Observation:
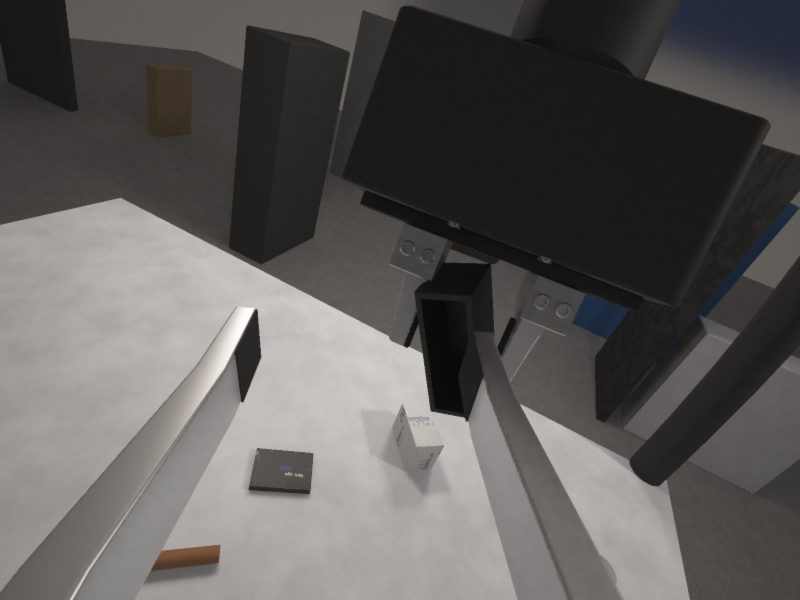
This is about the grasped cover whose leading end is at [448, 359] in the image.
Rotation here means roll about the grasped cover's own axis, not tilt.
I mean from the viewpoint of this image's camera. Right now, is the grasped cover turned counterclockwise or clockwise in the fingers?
Counterclockwise
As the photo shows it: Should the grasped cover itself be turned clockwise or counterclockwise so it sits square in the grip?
Clockwise
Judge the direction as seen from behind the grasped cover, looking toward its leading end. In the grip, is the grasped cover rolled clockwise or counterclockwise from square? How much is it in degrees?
Clockwise, 25 degrees
